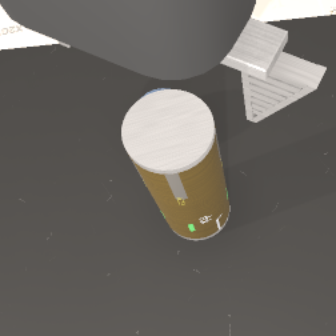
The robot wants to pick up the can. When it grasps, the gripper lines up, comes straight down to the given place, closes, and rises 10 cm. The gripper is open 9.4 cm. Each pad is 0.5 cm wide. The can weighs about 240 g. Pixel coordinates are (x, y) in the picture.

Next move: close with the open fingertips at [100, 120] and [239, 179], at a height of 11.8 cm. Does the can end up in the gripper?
Yes
